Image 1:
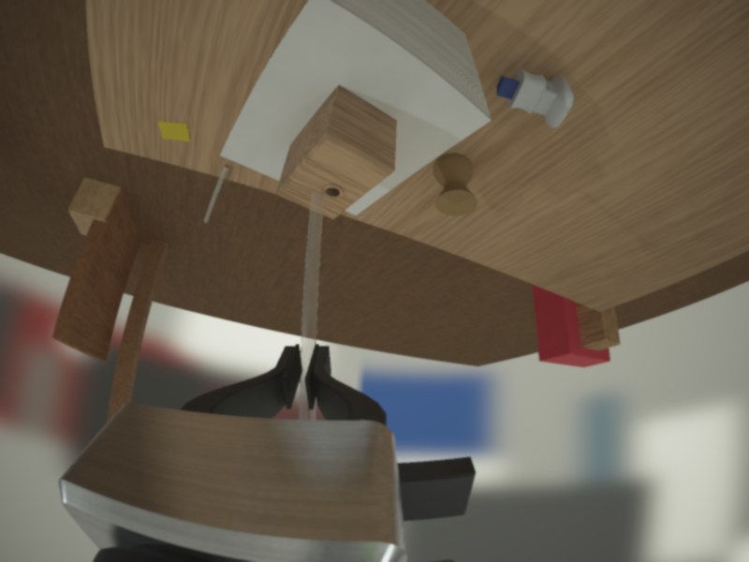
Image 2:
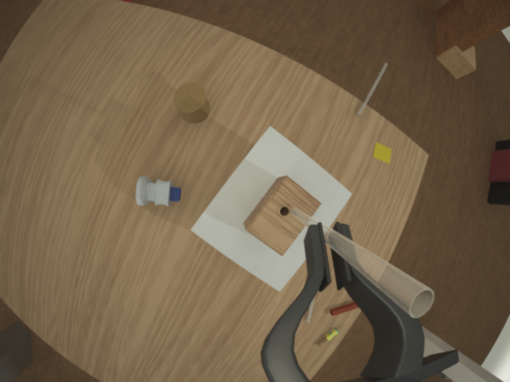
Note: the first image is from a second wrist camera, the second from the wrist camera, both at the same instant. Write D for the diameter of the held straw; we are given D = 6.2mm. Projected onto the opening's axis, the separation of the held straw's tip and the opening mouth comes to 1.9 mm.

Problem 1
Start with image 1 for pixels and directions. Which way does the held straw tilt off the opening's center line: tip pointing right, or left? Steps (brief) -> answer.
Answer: Tip at (317,195)
50 mm back along its center line: (311,287)
If it were straight, that would be at (301,288)
The difference has a component of 9.9 px right
At about 2.35 px/mm, that's 9.9 / 2.35 = 4.2 mm
Its tail end leans asin(4.2 / 50) = 5° that way, so its tip points left
Final answer: left
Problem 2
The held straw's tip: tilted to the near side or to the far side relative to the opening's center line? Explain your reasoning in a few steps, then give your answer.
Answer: Tip at (317,195)
50 mm back along its center line: (311,287)
If it were straight, that would be at (301,288)
The difference has a component of 2.0 px to the near side
At about 0.87 px/mm, that's 2.0 / 0.87 = 2.3 mm
Its tail end leans asin(2.3 / 50) = 3° that way, so its tip points to the far side
Final answer: far side
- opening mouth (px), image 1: (332,192)
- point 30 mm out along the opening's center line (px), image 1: (324,244)
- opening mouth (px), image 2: (284,211)
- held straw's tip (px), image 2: (294,211)
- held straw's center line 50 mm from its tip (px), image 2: (309,221)
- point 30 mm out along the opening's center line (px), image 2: (294,215)
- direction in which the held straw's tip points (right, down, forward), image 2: [0.00, -0.03, 1.00]
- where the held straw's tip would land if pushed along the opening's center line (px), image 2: (293,210)
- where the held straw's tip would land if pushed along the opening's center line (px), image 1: (318,192)
